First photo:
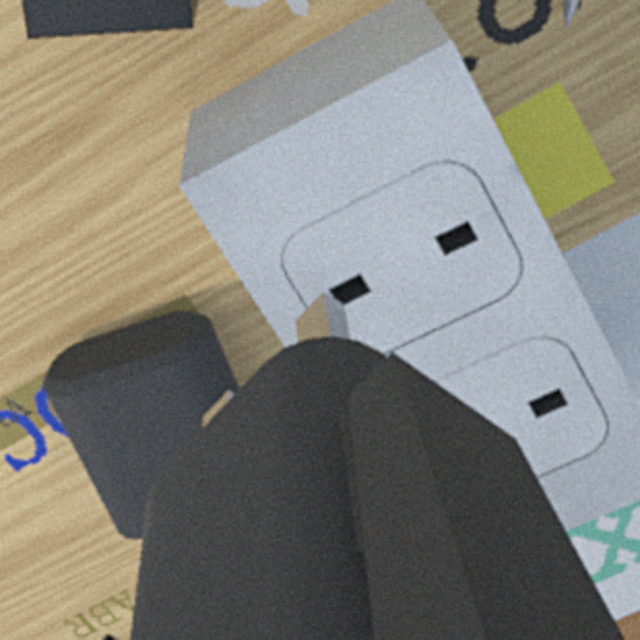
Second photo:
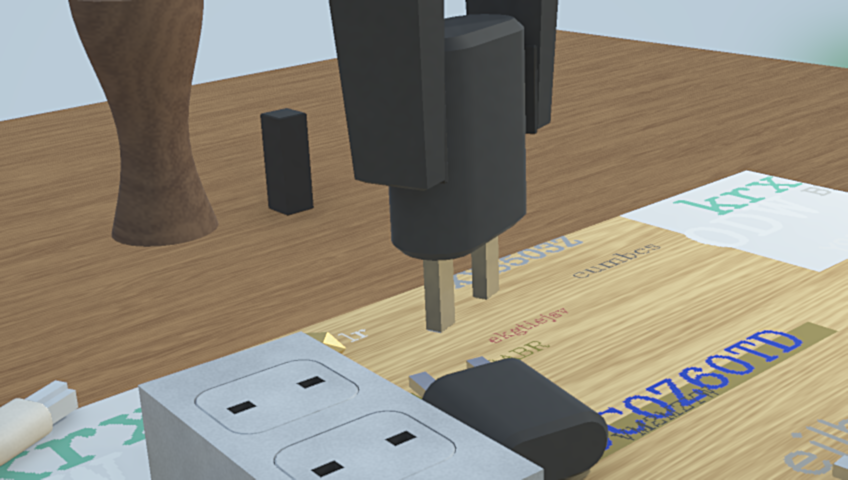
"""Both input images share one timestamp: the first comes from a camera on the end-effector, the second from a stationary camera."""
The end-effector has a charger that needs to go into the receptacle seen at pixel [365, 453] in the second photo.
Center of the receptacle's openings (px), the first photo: [402, 264]
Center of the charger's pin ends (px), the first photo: [272, 360]
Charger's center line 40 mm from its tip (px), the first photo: [280, 574]
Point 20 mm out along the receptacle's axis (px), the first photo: [420, 323]
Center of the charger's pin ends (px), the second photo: [464, 311]
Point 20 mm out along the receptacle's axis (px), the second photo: [360, 379]
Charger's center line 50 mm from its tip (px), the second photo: [456, 100]
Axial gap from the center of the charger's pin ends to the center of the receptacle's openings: 37.3 mm
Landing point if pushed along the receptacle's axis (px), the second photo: [468, 451]
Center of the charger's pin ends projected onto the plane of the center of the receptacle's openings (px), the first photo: [267, 243]
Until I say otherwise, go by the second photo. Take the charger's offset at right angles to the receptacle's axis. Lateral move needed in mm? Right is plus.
-25.4 mm
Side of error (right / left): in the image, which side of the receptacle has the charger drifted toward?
Right
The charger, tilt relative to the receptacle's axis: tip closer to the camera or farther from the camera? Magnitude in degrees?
Closer, 1.0 degrees
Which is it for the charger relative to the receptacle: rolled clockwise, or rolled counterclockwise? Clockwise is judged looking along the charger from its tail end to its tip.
Counterclockwise
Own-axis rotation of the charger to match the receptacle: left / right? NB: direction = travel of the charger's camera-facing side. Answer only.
Left
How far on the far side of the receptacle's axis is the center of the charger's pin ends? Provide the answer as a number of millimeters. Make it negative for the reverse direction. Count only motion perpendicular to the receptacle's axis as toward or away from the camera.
-1.7
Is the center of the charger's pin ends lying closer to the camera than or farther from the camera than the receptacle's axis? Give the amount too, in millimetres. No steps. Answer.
Closer, 1.7 mm
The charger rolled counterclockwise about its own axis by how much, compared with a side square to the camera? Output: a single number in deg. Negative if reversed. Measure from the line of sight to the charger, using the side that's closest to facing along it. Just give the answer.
-29.4
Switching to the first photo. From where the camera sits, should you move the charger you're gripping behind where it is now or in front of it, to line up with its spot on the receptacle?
Behind
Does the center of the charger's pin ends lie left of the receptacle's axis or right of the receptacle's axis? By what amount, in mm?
Left, 23.8 mm
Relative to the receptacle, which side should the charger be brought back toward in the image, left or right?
Right
